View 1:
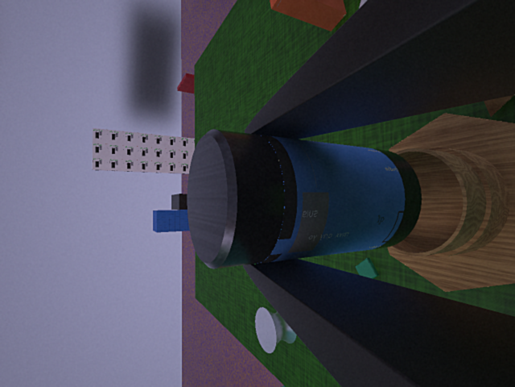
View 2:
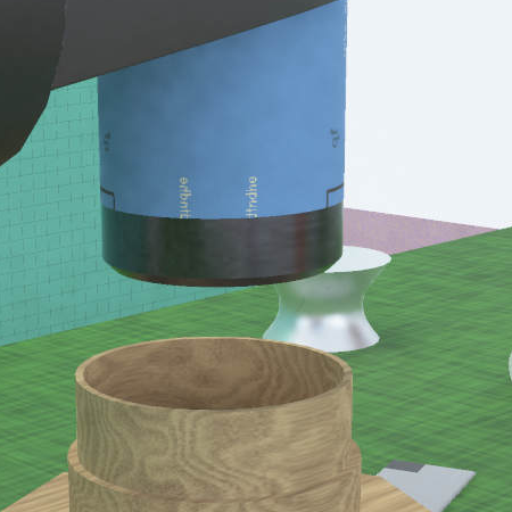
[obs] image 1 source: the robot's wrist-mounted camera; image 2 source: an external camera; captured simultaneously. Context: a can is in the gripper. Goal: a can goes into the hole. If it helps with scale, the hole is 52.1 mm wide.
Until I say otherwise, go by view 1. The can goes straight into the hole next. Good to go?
Yes. It's lined up and straight, so slide it straight in.
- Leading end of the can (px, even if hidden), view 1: (377, 198)
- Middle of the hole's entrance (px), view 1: (407, 202)
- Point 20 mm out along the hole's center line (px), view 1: (381, 202)
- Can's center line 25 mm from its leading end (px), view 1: (338, 198)
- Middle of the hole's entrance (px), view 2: (212, 371)
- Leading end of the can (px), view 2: (221, 263)
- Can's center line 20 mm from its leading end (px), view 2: (220, 161)
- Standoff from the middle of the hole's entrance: 22 mm
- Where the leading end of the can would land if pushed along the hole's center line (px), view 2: (221, 371)
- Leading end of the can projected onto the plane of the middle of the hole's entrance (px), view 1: (406, 198)
